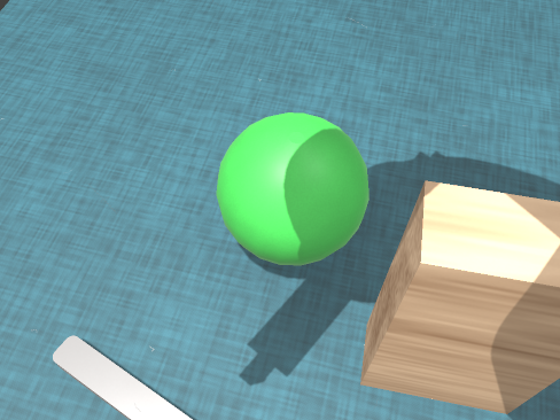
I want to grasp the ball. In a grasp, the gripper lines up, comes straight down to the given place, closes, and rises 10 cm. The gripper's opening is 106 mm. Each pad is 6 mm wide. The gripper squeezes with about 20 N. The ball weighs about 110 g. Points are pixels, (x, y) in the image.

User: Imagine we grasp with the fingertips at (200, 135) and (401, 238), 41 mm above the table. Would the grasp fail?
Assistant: No
